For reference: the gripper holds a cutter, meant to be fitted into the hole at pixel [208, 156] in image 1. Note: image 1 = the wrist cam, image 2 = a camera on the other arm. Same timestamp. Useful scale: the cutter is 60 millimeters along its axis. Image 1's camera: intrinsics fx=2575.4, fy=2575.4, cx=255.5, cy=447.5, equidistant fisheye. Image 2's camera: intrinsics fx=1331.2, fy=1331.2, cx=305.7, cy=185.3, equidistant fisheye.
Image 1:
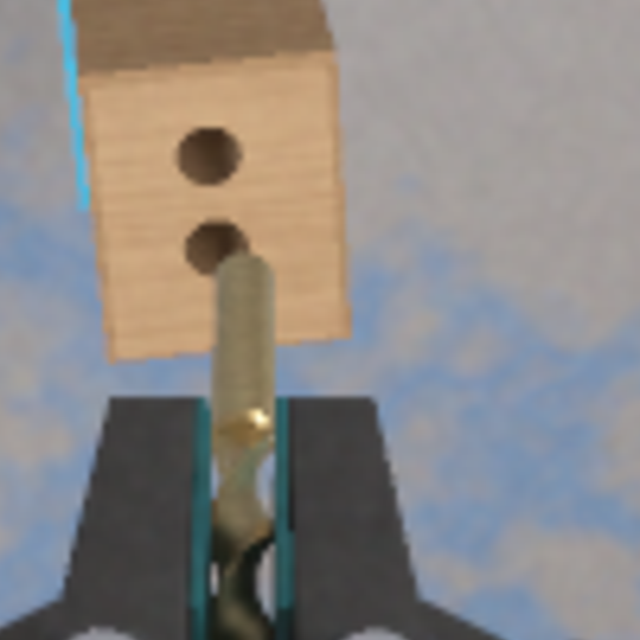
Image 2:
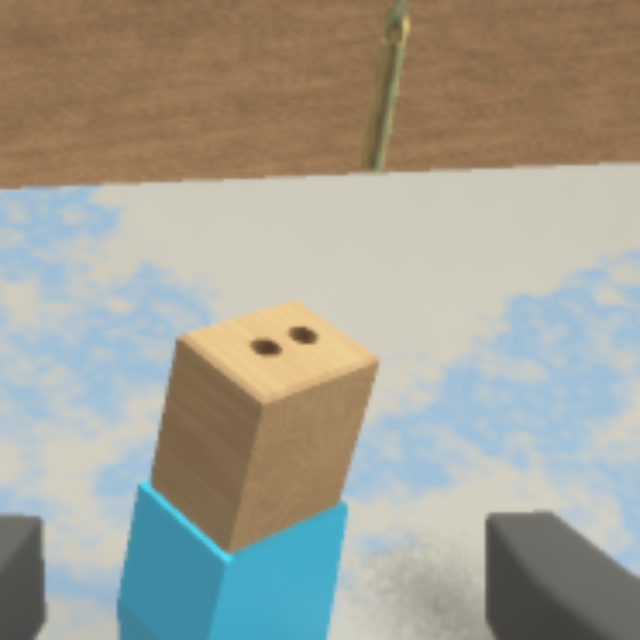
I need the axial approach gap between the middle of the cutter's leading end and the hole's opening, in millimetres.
38

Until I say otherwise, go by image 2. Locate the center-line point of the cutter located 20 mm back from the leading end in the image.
(386, 73)

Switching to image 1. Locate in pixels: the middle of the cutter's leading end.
(244, 276)

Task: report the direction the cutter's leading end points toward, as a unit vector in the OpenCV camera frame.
[0.00, -0.54, 0.84]

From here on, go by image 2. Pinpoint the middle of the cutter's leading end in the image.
(369, 168)

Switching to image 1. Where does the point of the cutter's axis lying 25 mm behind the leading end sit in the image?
(243, 428)

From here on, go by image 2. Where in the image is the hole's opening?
(302, 335)

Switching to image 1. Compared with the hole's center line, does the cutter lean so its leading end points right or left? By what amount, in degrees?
5° right

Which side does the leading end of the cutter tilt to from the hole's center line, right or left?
right

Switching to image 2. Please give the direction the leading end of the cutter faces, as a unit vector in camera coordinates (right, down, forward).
[-0.15, 0.93, 0.35]

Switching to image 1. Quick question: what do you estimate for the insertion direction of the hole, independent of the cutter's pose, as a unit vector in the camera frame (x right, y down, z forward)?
[-0.09, -0.54, 0.84]

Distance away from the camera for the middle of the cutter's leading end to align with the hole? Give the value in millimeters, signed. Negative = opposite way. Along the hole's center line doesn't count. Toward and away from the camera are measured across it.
7

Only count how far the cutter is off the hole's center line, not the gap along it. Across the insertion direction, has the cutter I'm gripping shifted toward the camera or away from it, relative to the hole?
It has shifted toward the camera.

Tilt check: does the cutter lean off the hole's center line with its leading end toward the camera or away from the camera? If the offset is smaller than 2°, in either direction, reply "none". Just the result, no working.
none

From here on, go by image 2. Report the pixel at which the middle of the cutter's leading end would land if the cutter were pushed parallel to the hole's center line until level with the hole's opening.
(328, 328)

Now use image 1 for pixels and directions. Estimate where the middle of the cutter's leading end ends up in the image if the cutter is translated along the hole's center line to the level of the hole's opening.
(210, 92)

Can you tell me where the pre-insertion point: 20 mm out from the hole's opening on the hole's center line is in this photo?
(225, 249)

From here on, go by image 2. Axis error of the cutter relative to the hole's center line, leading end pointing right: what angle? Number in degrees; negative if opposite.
4
